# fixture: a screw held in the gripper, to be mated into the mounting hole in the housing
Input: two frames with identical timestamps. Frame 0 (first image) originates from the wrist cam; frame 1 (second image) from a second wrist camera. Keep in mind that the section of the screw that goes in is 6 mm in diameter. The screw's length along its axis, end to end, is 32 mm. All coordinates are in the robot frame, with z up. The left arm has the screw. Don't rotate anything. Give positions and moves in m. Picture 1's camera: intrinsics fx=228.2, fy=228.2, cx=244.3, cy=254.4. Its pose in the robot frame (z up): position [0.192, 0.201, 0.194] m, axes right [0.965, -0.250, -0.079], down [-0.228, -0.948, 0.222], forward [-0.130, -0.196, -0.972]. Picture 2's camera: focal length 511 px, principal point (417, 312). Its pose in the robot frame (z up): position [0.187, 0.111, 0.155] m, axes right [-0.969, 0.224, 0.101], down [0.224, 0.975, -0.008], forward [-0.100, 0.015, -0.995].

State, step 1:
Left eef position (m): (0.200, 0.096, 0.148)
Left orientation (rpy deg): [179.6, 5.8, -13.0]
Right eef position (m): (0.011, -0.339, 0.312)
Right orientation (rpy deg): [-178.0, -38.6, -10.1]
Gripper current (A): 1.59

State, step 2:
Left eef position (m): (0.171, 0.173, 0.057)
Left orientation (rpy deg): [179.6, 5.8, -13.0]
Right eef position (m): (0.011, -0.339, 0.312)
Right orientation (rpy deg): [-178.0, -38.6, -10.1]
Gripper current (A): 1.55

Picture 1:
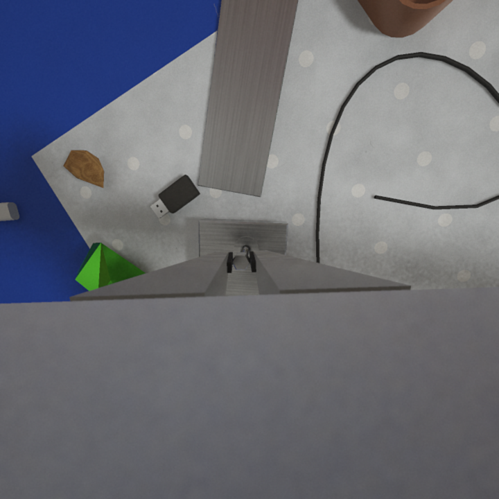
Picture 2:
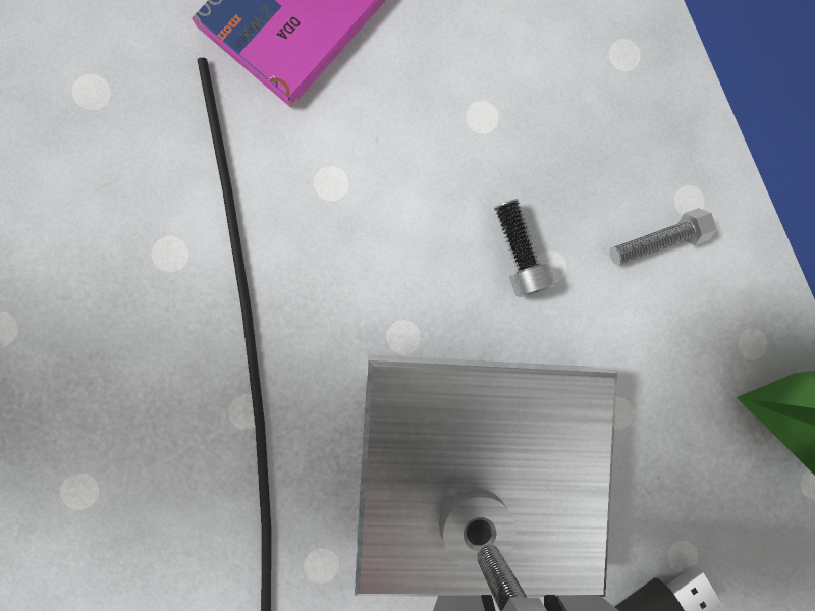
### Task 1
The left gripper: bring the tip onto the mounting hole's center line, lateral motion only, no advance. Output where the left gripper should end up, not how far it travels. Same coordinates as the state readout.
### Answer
(0.171, 0.172, 0.057)
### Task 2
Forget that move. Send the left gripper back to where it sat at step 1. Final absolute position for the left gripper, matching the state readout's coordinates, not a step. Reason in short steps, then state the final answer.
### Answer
Now at (0.171, 0.173, 0.057)
Move by (0.029, -0.077, 0.091)
x: 0.171 + 0.029 = 0.200
y: 0.173 - 0.077 = 0.096
z: 0.057 + 0.091 = 0.148
Answer: (0.200, 0.096, 0.148)
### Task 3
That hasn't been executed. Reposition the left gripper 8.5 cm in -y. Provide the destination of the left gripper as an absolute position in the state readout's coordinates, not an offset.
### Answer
(0.171, 0.088, 0.057)
